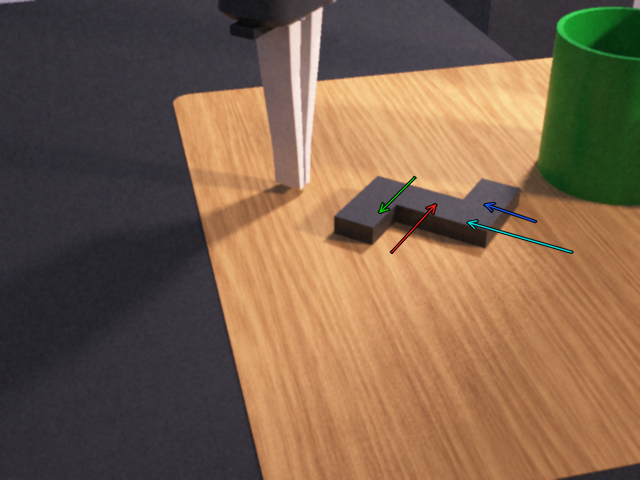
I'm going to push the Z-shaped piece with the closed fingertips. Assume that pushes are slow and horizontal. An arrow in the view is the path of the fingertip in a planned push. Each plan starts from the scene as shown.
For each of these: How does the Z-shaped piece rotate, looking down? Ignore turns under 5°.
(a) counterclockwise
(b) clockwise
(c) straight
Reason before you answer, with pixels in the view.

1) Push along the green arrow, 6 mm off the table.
Center of mass: (429, 210)
Path: (414, 177) to (380, 212)
Looking along the push, its line passes 24 mm right of the center of mass.
Pushing on the right turns it counterclockwise.
Answer: a

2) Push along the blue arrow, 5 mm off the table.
Center of mass: (429, 210)
Path: (535, 221) to (485, 204)
Looking along the push, its line passes 26 mm right of the center of mass.
Pushing on the right turns it counterclockwise.
Answer: a
